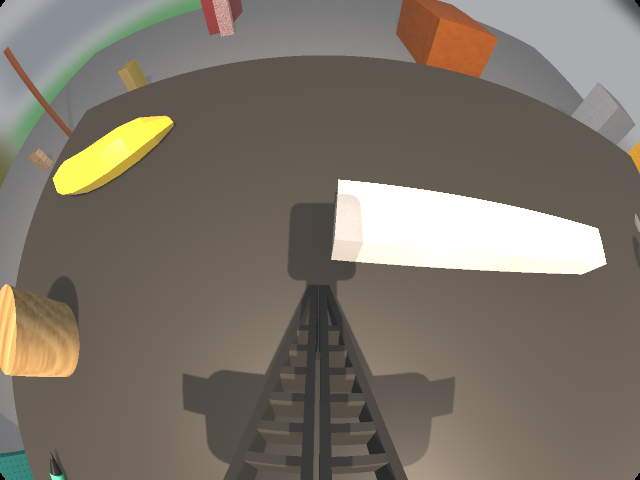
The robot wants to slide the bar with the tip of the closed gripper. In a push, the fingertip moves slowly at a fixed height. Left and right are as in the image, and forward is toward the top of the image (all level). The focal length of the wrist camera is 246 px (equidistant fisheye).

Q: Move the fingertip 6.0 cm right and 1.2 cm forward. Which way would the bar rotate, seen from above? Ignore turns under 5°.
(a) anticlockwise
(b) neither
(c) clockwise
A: b

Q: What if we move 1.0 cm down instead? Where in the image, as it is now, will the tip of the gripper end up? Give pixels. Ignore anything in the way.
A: (318, 291)

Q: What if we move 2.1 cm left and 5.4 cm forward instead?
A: (278, 181)
